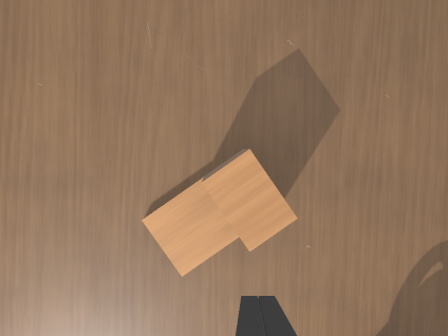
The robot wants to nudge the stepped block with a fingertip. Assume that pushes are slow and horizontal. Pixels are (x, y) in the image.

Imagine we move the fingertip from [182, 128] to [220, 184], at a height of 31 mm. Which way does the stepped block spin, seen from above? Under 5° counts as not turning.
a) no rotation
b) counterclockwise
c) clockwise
a
